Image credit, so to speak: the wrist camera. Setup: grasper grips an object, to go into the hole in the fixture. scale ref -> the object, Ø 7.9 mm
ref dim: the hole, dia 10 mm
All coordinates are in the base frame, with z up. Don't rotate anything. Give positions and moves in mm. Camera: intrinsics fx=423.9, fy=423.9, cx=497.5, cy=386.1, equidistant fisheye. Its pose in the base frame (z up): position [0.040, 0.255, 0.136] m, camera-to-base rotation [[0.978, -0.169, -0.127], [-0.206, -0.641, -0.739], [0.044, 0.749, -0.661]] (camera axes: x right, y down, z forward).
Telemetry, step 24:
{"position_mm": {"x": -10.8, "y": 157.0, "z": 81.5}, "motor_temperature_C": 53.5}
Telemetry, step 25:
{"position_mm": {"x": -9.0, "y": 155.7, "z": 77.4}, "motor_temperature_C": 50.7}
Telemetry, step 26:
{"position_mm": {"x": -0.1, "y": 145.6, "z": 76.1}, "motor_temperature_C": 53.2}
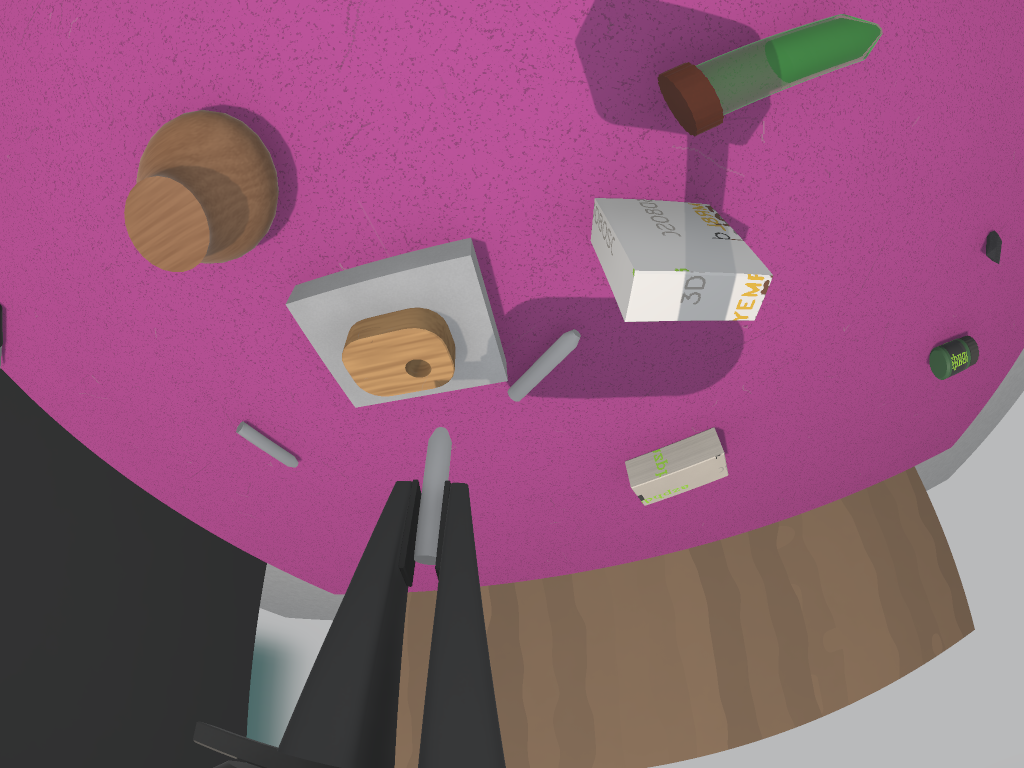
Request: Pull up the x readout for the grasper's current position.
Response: -0.1
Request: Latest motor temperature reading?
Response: 53.2 C
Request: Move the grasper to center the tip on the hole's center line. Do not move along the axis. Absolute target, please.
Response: {"x": -9.0, "y": 150.6, "z": 76.1}
